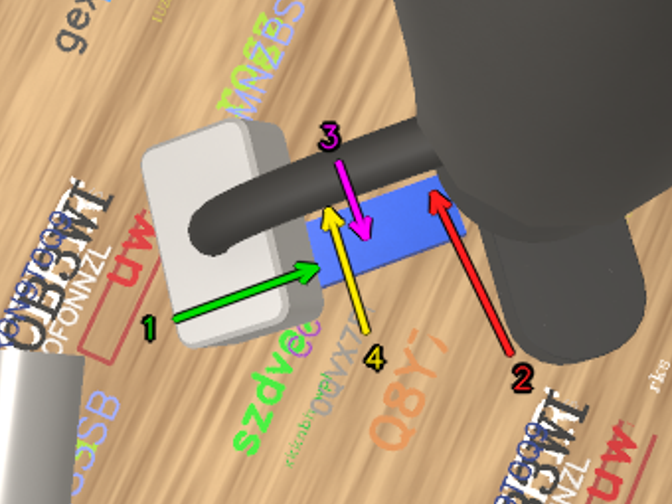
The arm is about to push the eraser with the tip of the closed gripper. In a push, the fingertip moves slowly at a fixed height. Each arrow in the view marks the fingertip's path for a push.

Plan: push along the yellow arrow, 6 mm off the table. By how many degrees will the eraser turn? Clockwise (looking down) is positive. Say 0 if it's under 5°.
52
